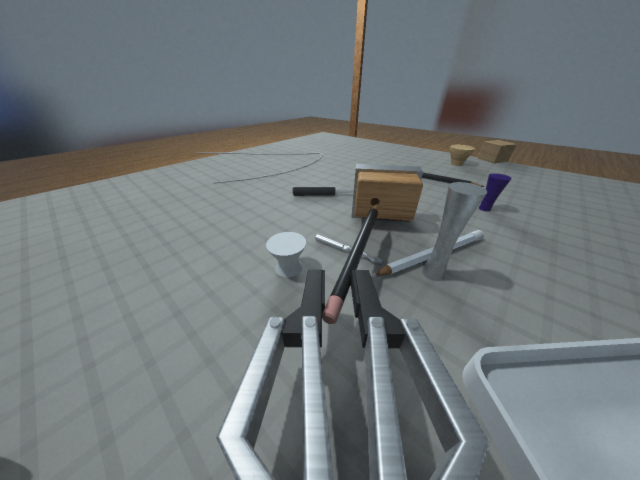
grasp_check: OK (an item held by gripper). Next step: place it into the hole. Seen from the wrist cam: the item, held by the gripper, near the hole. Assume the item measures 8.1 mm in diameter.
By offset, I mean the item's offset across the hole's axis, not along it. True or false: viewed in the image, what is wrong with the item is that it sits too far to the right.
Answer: True
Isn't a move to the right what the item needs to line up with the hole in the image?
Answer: No
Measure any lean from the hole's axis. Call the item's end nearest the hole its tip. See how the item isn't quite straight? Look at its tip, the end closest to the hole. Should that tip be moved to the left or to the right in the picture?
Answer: Left
